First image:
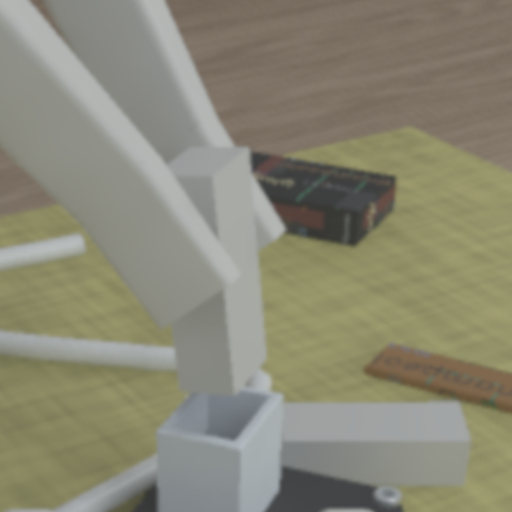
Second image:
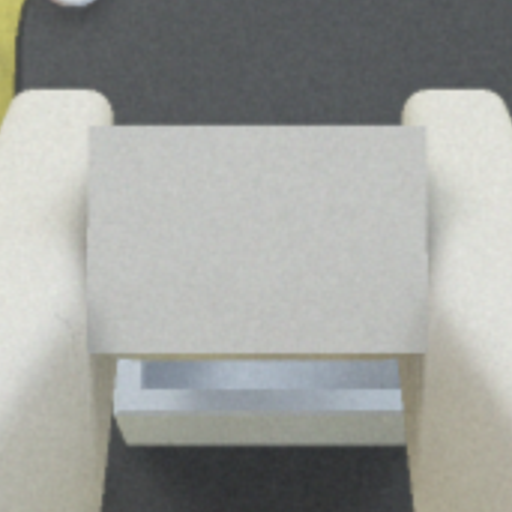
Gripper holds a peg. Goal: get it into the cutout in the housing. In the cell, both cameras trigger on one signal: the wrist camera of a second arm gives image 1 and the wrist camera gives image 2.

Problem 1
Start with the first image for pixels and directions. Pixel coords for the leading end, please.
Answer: (223, 374)
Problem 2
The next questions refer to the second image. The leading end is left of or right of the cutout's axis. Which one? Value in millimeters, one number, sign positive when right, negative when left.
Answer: -1.5
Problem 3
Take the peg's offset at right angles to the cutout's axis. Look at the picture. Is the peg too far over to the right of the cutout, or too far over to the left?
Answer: left
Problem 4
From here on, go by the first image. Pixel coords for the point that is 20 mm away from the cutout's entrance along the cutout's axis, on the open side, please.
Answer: (221, 325)
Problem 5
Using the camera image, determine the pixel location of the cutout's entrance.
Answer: (221, 411)
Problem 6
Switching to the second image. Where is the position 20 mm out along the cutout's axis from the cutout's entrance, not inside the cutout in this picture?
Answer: (282, 248)
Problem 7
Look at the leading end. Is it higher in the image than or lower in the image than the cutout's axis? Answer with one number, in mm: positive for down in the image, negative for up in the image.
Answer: 0.1
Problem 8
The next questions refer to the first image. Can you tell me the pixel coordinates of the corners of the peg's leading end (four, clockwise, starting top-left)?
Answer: (213, 355), (266, 358), (234, 396), (179, 391)
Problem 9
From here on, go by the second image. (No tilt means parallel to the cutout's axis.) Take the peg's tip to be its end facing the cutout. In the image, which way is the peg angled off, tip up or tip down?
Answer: Tip up
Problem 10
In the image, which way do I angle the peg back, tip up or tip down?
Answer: Tip down
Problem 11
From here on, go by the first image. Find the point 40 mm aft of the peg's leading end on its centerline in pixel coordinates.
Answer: (203, 185)
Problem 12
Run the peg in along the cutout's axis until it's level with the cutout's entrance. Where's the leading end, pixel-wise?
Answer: (223, 408)
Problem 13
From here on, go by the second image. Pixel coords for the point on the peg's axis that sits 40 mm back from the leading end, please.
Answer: (257, 244)
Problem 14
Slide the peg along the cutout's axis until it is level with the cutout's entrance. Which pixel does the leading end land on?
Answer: (255, 295)
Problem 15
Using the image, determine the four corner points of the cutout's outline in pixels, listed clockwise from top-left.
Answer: (142, 201), (405, 202), (408, 389), (140, 388)
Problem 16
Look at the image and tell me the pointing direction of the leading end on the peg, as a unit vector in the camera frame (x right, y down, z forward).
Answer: [0.00, 0.04, 1.00]
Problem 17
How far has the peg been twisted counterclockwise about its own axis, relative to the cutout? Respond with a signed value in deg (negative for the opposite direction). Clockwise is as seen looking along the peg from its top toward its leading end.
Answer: 0
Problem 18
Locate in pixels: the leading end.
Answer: (257, 278)
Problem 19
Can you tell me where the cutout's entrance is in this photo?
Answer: (274, 294)
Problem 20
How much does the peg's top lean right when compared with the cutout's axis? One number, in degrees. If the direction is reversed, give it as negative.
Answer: -1
